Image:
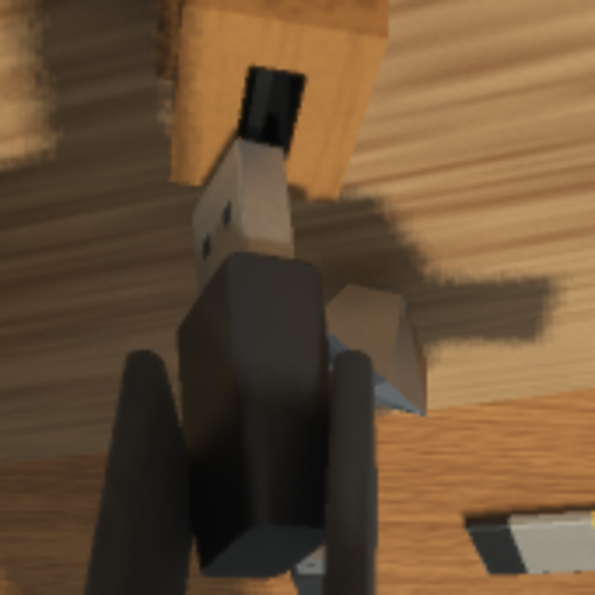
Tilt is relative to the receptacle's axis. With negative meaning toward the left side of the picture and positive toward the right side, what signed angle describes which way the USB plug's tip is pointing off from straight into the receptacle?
-6.7°

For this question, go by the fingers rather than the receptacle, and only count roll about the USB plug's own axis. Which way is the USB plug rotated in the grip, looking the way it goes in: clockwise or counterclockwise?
clockwise

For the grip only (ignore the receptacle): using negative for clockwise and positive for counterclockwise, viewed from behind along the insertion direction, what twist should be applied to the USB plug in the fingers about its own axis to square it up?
28.3°

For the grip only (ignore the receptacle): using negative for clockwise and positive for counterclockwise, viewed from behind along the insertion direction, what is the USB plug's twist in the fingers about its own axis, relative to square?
-28.3°

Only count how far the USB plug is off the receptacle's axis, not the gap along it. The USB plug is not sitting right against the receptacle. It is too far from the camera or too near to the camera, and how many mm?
Too far from the camera, by 6 mm.

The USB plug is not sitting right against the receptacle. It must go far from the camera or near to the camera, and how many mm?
Near to the camera, by 6 mm.

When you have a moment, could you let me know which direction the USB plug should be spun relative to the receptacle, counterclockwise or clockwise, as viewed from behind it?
Counterclockwise

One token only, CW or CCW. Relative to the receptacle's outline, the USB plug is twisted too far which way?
CW

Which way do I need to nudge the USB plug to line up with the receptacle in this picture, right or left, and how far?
Right, 3 mm

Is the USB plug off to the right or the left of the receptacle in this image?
The left

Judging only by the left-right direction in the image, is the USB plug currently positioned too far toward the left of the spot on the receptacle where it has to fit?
Yes
